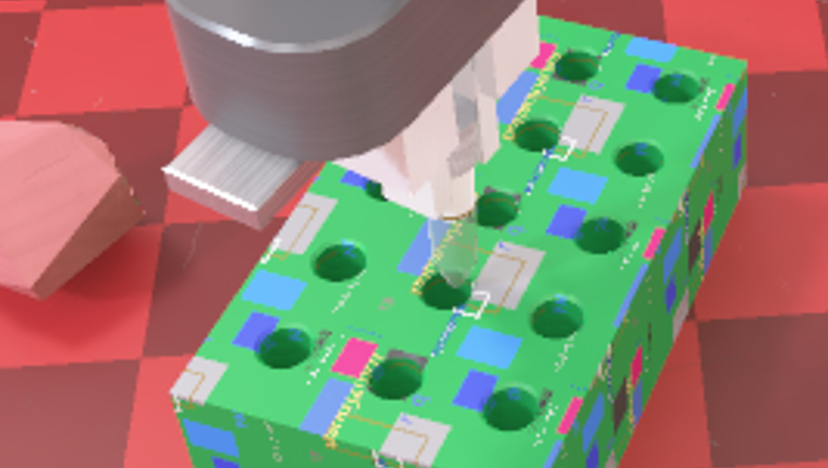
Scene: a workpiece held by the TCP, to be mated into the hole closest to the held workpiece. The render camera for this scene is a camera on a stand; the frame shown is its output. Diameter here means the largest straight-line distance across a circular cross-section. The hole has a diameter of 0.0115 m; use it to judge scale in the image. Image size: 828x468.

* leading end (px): (456, 283)
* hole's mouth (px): (447, 287)
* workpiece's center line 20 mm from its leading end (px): (452, 222)
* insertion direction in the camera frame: [-0.01, 0.71, 0.70]
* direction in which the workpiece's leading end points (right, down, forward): [-0.07, 0.70, 0.71]
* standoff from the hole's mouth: 1.7 mm
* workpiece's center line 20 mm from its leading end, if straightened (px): (447, 221)

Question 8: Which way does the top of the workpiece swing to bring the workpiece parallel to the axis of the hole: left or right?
left

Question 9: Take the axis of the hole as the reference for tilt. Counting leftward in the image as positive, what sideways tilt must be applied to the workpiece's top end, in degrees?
3°

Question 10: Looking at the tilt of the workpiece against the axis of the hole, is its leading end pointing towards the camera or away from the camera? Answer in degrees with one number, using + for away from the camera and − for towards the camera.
+2
